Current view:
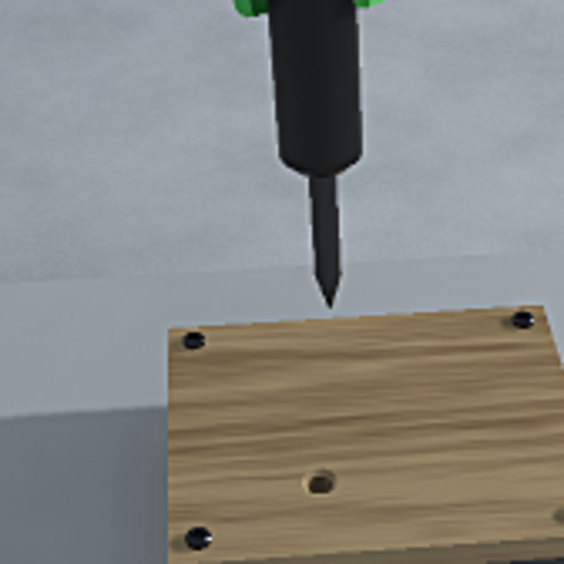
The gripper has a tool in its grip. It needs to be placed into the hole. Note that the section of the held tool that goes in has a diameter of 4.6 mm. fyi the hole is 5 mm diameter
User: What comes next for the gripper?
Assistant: Move the tool 2.6 mm to the left. Then guide it straight in.
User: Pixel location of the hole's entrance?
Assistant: (319, 481)
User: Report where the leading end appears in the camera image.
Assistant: (330, 307)
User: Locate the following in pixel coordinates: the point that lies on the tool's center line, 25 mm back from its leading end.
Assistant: (322, 182)
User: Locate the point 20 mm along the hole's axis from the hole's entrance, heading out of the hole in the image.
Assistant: (317, 403)
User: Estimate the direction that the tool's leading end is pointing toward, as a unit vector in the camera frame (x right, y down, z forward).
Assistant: [0.05, 0.79, 0.61]
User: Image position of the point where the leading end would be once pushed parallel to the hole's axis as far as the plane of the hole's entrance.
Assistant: (333, 482)
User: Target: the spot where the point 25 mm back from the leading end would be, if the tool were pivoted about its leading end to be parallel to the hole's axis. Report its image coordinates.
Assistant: (328, 185)
